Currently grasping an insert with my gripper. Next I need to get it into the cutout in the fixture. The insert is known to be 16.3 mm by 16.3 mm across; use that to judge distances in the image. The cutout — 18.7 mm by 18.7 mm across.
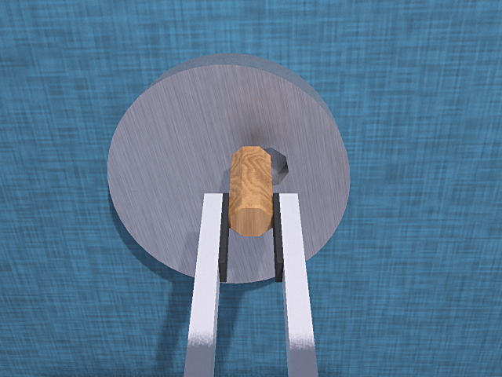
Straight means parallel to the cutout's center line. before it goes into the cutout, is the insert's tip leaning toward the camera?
yes
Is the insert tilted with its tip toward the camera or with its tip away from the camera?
It's tilted 14° with its tip toward the camera.
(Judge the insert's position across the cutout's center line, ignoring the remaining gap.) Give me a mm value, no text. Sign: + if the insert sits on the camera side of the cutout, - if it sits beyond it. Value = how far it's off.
8.4
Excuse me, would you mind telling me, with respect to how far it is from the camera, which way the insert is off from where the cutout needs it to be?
Too near the camera
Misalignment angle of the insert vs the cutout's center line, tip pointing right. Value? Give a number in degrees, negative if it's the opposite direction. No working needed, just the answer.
-3
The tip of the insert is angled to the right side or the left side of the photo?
It is angled to the left side.
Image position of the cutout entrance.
(267, 167)
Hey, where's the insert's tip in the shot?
(250, 160)
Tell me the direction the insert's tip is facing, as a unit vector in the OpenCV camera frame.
[0.00, -0.67, 0.75]
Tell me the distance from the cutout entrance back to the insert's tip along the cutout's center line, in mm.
12.3 mm
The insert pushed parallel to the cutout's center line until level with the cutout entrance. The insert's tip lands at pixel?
(252, 149)
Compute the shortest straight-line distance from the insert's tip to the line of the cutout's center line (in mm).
11.1 mm
